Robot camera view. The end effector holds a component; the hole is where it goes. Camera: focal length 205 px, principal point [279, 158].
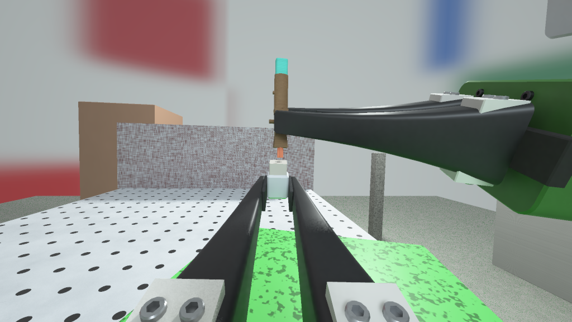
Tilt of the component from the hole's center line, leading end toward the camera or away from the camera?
Toward
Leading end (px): [280, 157]
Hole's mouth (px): [278, 161]
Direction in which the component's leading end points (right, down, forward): [-0.02, 1.00, -0.02]
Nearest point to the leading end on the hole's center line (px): [278, 157]
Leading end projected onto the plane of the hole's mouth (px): [279, 162]
